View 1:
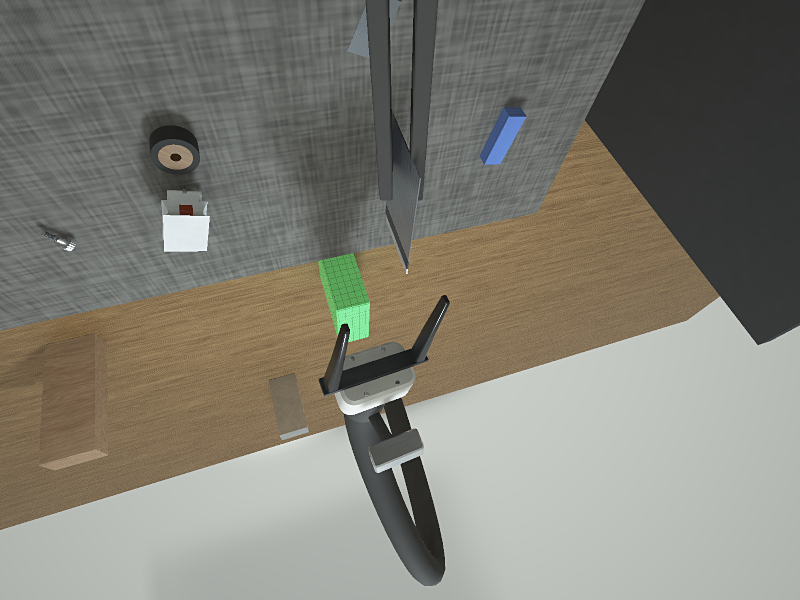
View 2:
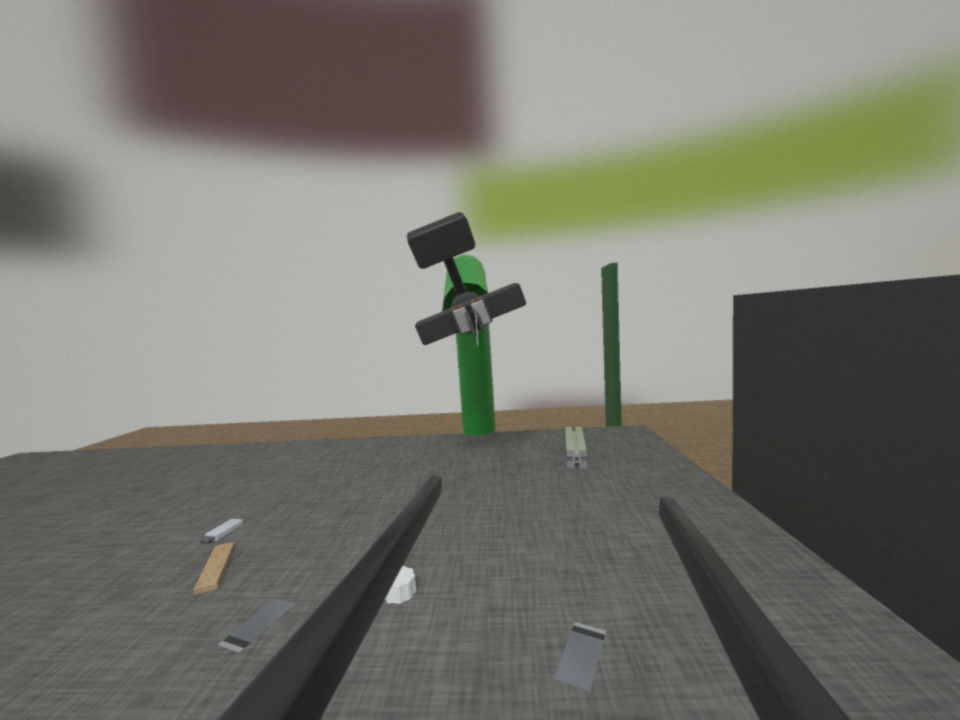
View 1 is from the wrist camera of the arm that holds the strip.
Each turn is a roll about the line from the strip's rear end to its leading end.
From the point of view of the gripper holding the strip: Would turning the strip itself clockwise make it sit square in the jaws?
yes
